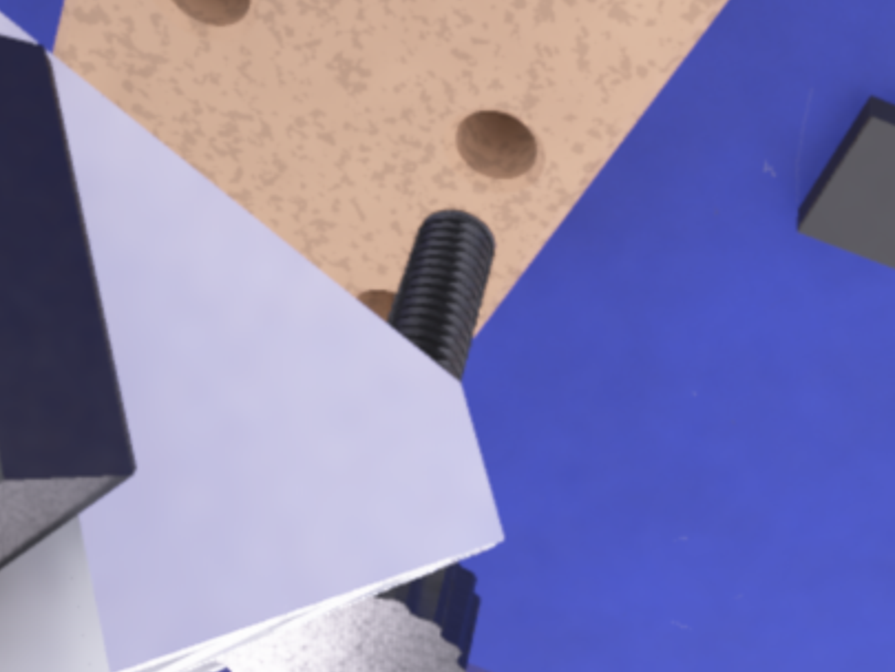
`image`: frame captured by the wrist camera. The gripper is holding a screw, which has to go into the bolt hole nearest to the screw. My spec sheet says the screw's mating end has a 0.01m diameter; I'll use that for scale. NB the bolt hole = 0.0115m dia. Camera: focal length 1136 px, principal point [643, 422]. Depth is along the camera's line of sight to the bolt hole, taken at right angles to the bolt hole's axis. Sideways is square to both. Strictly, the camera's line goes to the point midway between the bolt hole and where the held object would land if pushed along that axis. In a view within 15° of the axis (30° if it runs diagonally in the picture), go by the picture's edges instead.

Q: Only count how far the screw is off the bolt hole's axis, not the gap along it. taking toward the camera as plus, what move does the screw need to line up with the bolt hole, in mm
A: -2.1 mm

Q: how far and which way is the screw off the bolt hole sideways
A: 1.0 mm left

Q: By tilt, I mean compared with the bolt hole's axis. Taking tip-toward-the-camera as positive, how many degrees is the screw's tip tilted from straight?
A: -2.2 degrees

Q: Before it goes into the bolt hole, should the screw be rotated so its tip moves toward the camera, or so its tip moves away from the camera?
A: It should be rotated so its tip moves toward the camera.
